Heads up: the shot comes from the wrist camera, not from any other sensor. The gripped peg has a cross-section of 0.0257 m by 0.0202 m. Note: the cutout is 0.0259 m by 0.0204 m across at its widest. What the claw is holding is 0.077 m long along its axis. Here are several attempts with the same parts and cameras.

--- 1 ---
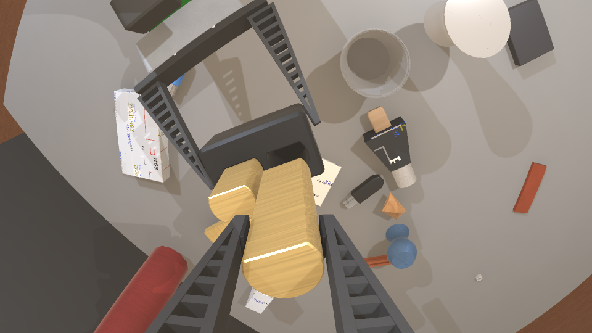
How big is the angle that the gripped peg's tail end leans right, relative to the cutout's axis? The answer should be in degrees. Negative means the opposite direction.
0
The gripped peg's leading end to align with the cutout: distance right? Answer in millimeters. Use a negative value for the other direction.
0.0
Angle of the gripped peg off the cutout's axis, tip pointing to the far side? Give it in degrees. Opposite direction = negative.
0
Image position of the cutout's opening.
(287, 158)

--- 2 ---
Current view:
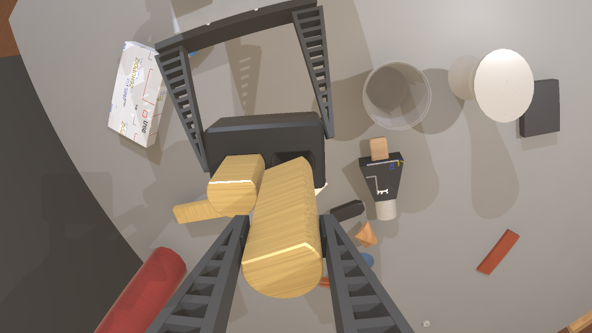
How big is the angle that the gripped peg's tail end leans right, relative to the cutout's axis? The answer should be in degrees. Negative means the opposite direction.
-1
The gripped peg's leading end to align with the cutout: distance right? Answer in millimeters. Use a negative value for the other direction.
2.4
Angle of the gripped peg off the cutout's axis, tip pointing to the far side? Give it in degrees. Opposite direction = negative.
-2
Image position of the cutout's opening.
(292, 164)

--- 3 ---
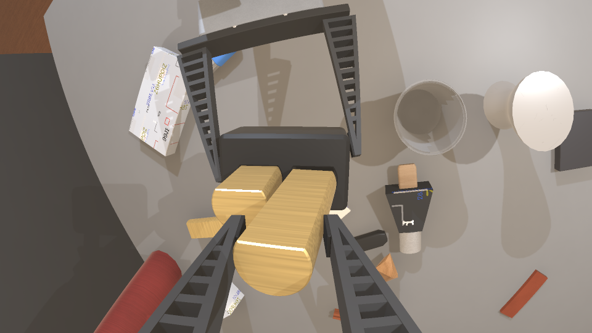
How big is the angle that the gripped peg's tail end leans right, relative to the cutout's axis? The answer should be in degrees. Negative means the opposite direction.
-6
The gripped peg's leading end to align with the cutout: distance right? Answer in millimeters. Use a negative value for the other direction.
0.0
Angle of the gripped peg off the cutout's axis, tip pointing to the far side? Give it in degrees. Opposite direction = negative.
-3
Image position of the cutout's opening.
(312, 180)

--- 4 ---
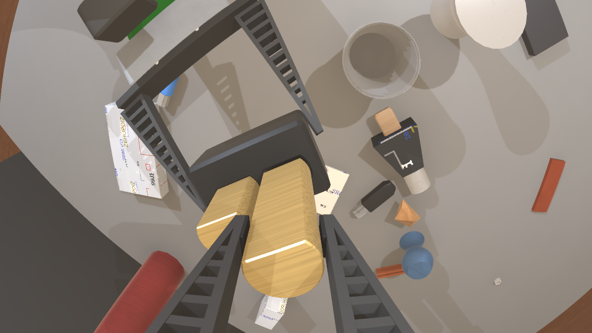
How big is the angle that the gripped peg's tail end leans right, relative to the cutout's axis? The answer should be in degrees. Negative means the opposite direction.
0
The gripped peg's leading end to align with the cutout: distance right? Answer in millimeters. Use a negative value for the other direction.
0.0
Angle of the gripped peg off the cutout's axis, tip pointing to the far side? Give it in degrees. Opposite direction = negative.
0
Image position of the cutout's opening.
(287, 175)
